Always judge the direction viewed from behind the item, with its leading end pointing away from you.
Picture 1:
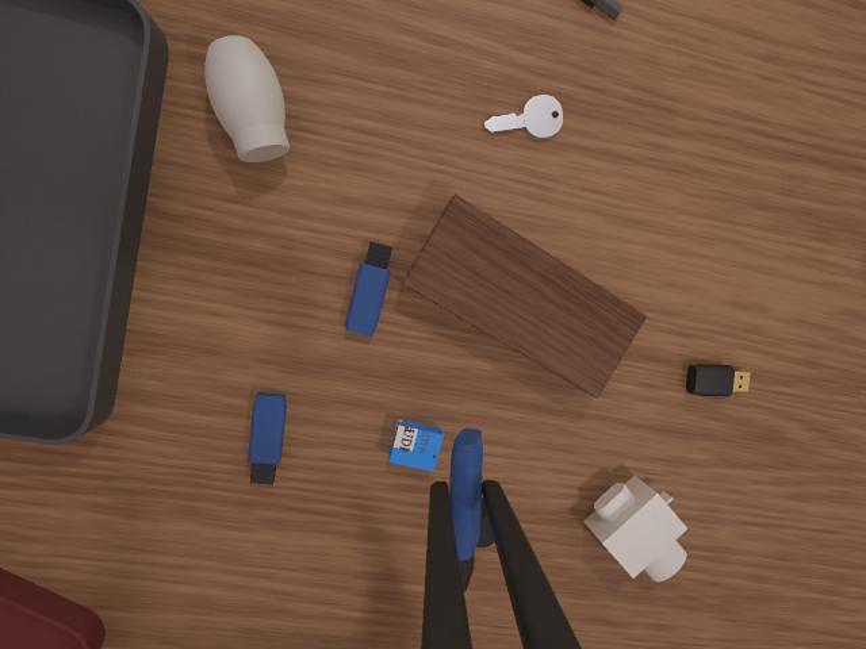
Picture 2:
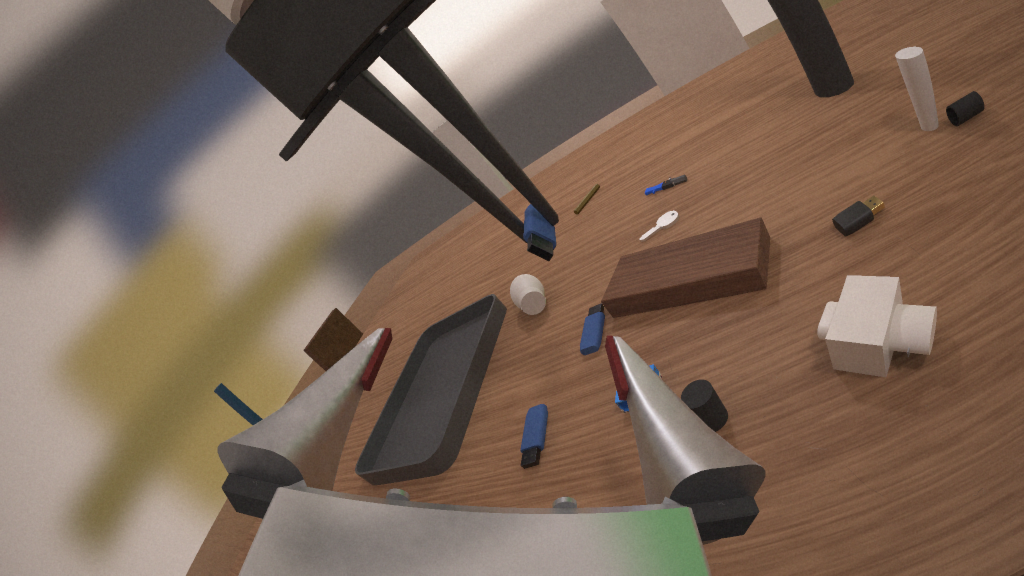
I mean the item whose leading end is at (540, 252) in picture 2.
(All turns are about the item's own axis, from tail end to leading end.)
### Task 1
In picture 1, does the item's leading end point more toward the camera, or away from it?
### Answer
Away
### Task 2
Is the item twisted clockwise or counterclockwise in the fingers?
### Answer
Clockwise
